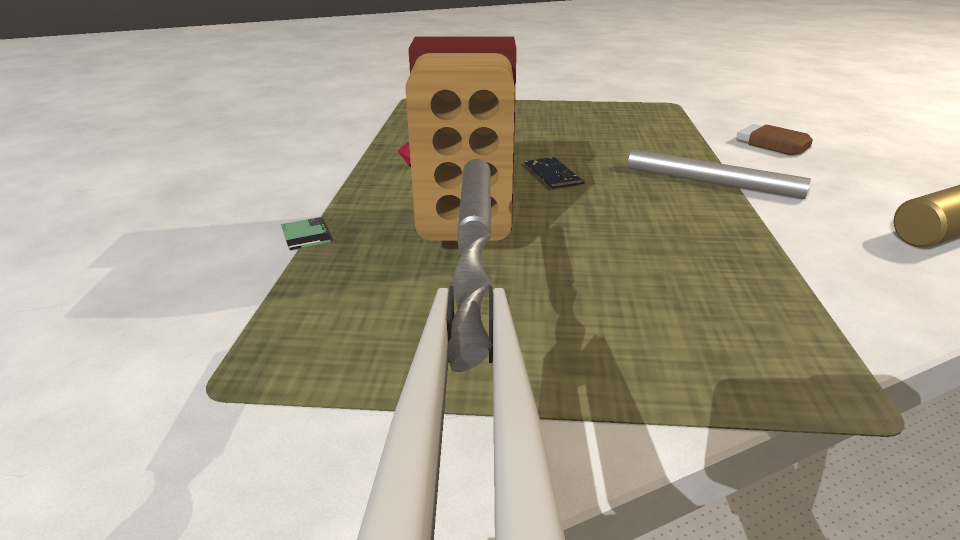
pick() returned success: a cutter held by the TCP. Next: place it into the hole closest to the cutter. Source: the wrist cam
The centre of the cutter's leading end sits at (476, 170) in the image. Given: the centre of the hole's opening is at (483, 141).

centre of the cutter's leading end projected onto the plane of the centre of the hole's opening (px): (477, 142)
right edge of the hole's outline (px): (498, 142)
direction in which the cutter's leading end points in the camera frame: [0.00, -0.53, 0.85]
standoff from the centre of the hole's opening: 36.5 mm

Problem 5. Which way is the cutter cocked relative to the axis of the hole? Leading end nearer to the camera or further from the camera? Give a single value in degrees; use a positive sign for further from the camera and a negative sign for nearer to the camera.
0
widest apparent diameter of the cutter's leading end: 22 px
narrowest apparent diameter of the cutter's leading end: 20 px
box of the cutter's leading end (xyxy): [466, 160, 487, 180]
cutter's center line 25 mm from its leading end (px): (475, 194)
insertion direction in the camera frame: [0.00, -0.52, 0.85]
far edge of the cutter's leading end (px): (476, 180)
